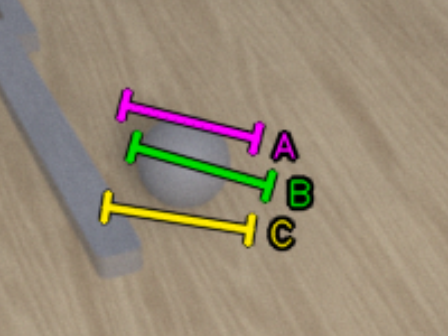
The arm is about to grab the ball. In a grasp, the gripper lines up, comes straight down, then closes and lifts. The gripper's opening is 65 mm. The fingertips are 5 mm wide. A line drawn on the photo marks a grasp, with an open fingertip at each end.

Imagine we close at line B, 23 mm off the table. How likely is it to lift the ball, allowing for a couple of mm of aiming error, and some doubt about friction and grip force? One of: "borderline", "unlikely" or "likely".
likely
